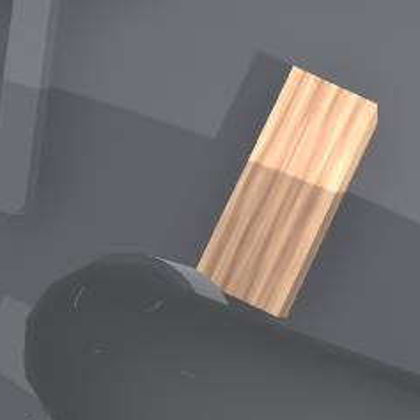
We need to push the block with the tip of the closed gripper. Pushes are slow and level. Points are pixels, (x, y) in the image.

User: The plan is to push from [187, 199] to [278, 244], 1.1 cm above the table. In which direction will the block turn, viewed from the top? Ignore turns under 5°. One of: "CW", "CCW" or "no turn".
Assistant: CCW

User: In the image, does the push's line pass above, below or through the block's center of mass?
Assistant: Below it

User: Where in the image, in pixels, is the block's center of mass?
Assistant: [289, 195]
